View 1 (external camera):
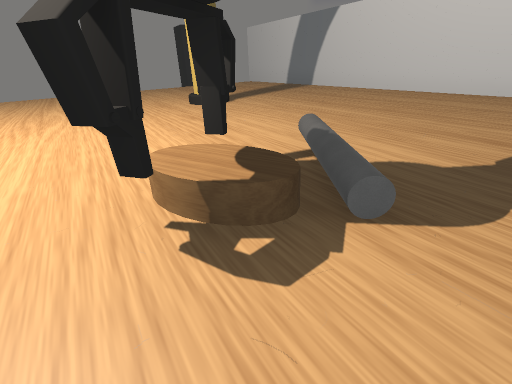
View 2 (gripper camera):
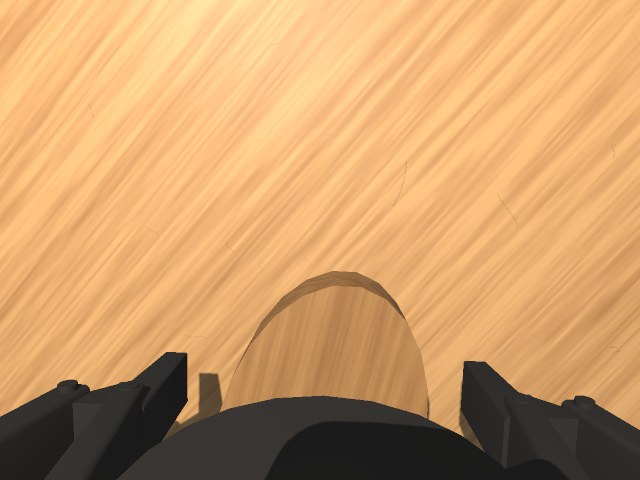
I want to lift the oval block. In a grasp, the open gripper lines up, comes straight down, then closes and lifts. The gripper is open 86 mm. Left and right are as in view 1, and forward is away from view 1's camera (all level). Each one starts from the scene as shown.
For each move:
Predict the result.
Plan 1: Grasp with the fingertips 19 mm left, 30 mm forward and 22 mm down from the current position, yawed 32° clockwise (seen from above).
A finger catches its edge, and pushes it aside.
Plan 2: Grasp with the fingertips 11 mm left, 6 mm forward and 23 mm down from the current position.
It's held firmly, and lifts cleanly.
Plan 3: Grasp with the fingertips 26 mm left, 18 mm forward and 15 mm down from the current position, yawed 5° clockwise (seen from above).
A finger catches its edge, and pushes it aside.
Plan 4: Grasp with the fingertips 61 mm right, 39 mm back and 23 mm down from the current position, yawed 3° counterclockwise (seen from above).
A finger catches its edge, and pushes it aside.
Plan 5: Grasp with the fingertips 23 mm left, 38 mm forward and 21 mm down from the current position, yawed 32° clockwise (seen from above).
The fingers miss it, and close on air.
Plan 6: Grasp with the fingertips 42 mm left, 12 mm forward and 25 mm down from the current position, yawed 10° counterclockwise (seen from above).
The fingers miss it, and close on air.
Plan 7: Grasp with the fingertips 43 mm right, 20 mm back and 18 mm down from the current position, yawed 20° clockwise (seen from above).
It's held firmly, and lifts cleanly.
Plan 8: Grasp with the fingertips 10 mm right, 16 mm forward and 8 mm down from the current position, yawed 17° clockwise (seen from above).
A finger hits the oval block on the way in.
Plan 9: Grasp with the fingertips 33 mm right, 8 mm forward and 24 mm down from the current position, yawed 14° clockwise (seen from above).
A finger hits the oval block on the way in.
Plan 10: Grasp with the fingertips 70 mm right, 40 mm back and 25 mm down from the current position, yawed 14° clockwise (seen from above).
A finger hits the solid steel rod on the way in.
